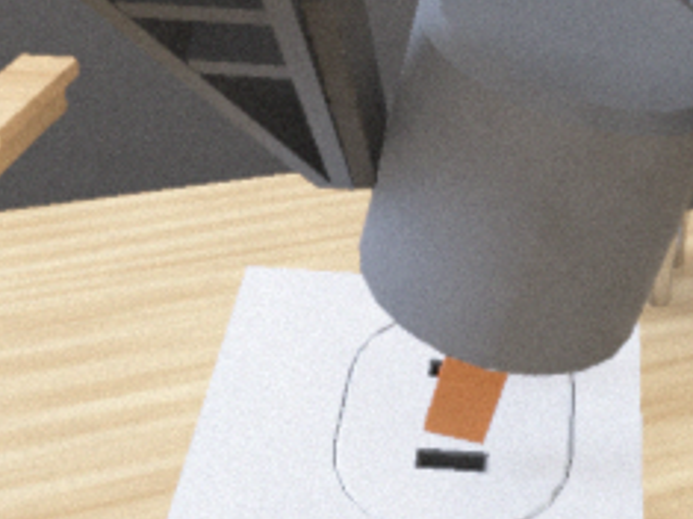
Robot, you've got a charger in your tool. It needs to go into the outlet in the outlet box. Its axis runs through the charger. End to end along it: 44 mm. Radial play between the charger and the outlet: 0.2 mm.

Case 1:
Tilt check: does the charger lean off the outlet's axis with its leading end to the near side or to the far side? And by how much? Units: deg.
6° to the near side
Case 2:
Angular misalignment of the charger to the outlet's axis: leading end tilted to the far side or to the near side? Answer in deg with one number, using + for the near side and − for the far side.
6
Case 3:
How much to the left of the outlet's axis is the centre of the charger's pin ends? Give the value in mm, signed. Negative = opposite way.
0.0
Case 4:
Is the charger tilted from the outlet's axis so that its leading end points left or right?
Left
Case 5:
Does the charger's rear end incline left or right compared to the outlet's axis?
Right
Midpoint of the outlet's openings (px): (457, 413)
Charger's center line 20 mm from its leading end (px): (507, 244)
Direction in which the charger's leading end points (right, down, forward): [-0.27, 0.77, 0.57]
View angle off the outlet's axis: 41°
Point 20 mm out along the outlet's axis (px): (458, 277)
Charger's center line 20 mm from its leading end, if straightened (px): (458, 252)
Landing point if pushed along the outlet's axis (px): (457, 414)
